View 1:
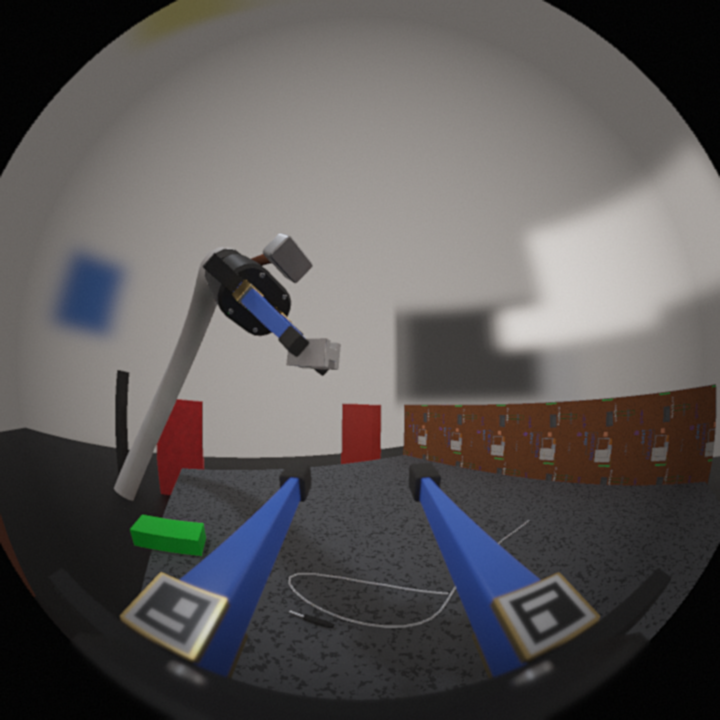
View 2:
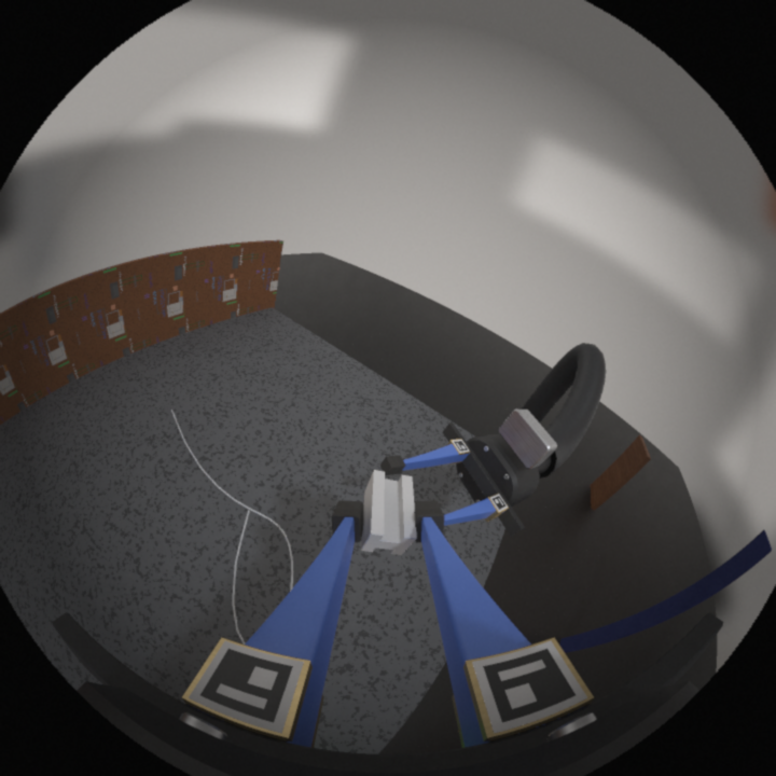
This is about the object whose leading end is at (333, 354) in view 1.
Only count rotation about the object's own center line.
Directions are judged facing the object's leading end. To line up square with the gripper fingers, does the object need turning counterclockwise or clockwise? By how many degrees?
clockwise, 16.3°
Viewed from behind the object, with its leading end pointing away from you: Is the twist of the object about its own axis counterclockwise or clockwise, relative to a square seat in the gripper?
clockwise
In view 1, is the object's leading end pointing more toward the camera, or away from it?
toward
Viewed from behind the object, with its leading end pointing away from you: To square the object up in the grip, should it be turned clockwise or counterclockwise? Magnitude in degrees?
counterclockwise, 16.3°
